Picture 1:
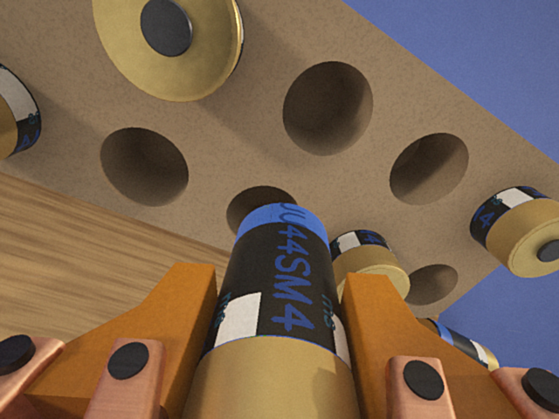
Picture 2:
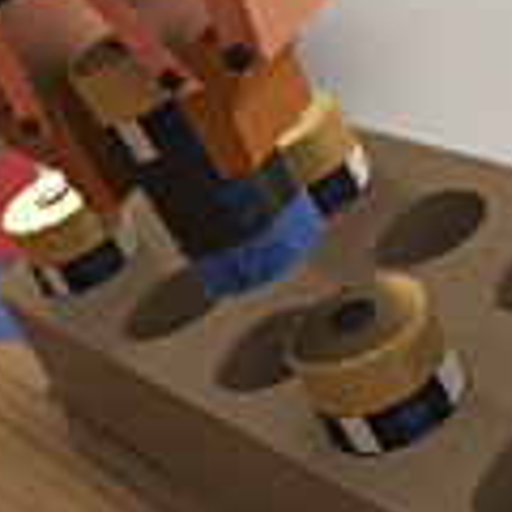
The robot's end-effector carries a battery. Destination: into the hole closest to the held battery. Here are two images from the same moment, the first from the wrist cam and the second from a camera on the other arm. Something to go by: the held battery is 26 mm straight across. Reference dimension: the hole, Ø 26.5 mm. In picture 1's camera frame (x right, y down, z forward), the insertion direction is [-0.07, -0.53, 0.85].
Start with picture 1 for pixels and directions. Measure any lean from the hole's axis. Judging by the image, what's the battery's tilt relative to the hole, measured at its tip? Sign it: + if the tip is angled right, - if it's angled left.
6°

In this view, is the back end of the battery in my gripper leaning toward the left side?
Yes

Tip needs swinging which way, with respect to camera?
Toward the camera.

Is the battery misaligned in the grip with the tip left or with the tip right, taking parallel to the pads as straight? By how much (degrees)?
0°

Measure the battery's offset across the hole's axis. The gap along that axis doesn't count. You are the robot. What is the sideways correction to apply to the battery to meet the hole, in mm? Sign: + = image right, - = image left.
-5.3 mm

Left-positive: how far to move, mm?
5.3 mm

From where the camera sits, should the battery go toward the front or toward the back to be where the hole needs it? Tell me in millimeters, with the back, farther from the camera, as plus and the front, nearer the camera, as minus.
+4.0 mm

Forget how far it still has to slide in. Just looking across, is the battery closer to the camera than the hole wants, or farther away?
closer
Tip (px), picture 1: (282, 241)
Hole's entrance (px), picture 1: (263, 218)
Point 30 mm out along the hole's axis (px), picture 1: (266, 282)
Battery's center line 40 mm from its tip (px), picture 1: (273, 389)
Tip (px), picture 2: (264, 256)
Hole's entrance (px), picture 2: (274, 348)
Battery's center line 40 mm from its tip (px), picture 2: (156, 82)
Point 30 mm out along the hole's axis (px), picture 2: (207, 224)
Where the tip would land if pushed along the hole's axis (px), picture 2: (304, 332)
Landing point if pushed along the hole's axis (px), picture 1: (277, 208)

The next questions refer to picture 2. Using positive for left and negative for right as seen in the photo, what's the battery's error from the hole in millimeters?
-6.6 mm
